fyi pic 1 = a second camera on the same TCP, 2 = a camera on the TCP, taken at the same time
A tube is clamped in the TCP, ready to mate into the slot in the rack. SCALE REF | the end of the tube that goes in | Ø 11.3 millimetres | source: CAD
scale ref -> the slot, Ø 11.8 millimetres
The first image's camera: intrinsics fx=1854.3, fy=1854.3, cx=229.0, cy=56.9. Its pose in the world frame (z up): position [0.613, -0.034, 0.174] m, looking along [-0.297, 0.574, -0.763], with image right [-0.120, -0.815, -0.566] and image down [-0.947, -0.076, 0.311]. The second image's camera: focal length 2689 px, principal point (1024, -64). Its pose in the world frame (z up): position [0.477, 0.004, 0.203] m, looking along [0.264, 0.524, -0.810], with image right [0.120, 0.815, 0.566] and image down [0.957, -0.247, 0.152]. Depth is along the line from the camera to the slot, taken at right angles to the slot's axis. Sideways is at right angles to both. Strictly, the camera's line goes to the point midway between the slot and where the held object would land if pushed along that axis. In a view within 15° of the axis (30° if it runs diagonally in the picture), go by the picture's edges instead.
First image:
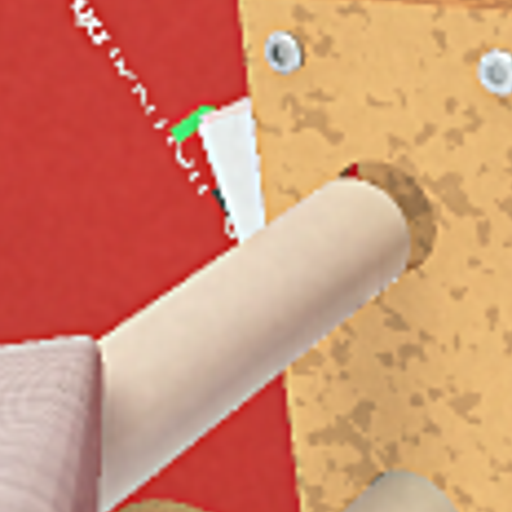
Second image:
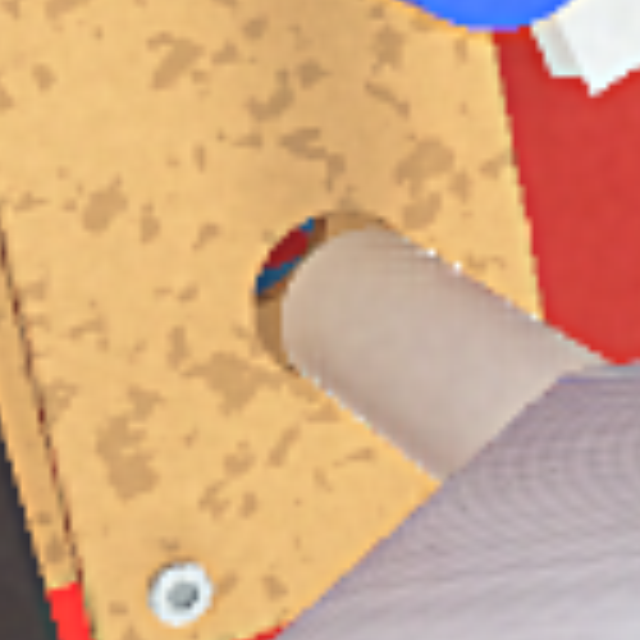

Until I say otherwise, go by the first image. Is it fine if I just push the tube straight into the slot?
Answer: Yes. It's lined up and straight, so push it straight in.
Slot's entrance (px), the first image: (382, 216)
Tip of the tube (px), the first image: (363, 229)
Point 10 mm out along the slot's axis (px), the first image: (328, 257)
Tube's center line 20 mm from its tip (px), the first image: (245, 317)
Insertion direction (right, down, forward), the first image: [0.57, -0.31, 0.76]
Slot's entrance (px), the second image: (337, 295)
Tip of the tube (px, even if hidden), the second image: (357, 306)
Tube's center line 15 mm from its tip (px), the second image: (446, 369)
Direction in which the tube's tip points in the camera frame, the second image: [-0.57, -0.15, 0.81]
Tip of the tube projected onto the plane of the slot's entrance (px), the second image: (339, 294)
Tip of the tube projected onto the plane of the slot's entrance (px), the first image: (380, 216)
